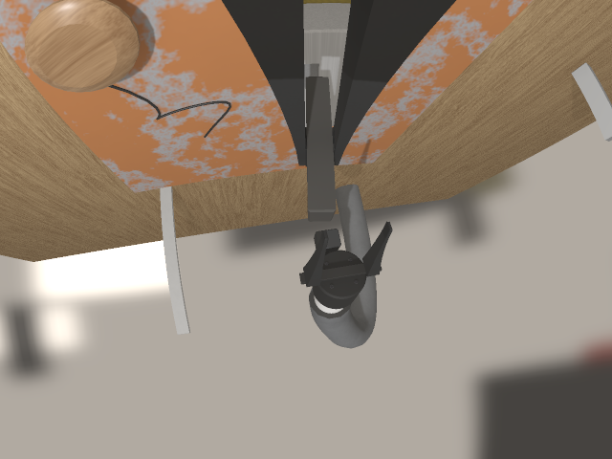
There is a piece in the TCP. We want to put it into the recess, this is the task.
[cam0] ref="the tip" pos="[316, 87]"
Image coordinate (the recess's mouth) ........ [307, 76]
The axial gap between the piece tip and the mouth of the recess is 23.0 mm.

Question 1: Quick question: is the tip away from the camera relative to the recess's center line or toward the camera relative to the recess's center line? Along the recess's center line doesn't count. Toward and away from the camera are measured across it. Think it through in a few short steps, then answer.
Tip at [316, 87], recess at [307, 76]
Gap along the axis ≈ 23.0 mm
Pushed straight in, it lands at [313, 56]
Its miss has a component of 18.6 px toward the camera
Scale that way ≈ 1.16 px/mm
Offset = 18.6 / 1.16 = 16.0 mm
So: Toward
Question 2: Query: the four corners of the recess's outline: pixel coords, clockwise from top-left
[295, 64], [319, 63], [318, 86], [297, 87]
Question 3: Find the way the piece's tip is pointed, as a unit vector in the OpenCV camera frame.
[-0.01, -0.98, 0.17]
